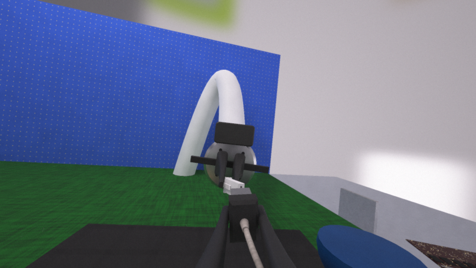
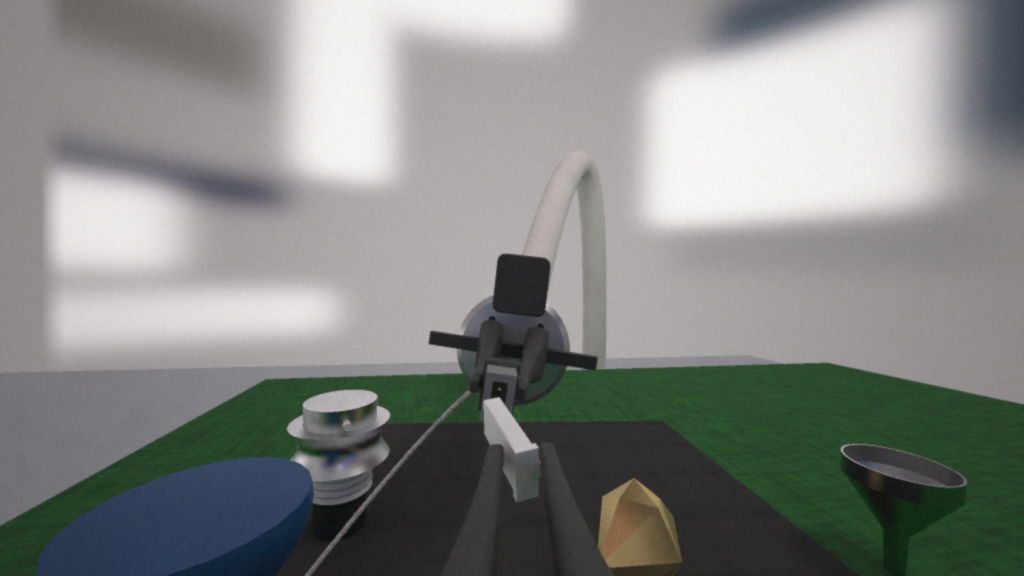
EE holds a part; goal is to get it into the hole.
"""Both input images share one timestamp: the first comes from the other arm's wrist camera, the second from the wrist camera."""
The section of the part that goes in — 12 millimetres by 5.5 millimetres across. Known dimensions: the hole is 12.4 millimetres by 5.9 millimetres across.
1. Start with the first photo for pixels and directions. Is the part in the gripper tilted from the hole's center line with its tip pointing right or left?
Right
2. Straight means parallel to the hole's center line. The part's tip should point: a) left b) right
a
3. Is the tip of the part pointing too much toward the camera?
Yes
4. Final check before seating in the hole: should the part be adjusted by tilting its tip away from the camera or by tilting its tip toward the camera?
It should be adjusted by tilting its tip 3° away from the camera.
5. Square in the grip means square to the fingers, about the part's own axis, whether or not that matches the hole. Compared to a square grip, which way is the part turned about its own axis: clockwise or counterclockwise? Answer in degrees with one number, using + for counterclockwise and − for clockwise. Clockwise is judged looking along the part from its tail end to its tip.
-1
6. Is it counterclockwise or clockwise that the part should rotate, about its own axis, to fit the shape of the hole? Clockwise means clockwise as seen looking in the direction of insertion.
Clockwise
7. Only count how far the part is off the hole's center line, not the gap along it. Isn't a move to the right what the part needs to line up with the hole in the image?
No
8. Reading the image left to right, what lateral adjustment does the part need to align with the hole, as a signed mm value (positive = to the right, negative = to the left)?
-2 mm
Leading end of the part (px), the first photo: [240, 191]
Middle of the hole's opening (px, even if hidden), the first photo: [240, 202]
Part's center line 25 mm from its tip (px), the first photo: [229, 185]
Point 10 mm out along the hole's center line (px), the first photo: [239, 196]
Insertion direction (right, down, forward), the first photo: [0.06, 0.01, -1.00]
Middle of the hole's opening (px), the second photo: [498, 398]
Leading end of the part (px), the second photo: [491, 415]
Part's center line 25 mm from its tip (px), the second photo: [520, 462]
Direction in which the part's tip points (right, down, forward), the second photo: [-0.34, -0.16, 0.93]
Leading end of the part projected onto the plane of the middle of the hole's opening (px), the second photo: [493, 397]
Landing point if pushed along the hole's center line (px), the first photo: [243, 202]
